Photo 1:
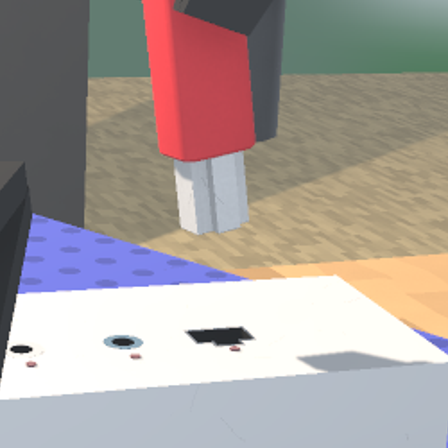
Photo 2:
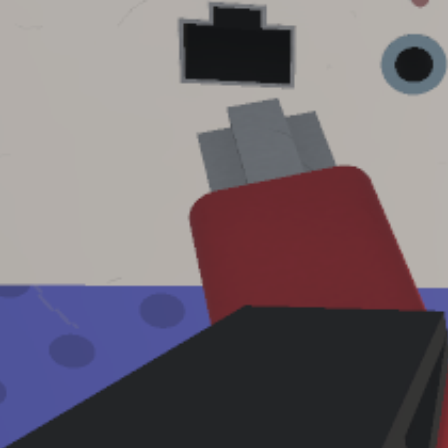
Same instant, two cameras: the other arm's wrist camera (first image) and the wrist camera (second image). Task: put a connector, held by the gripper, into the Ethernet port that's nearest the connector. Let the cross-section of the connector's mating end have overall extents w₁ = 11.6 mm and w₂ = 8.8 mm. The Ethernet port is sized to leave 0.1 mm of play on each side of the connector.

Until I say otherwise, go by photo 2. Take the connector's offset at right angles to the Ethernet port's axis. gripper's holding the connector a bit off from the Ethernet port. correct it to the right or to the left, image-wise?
to the left
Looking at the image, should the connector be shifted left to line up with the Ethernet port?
Yes
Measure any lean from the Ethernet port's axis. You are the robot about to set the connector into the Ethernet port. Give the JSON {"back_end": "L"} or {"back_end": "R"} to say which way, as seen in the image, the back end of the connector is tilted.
{"back_end": "R"}
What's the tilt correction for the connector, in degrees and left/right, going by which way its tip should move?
9° right
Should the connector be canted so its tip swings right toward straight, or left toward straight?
Right
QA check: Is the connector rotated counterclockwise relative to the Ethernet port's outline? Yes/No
Yes
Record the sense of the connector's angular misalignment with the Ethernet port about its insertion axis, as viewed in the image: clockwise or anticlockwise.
anticlockwise
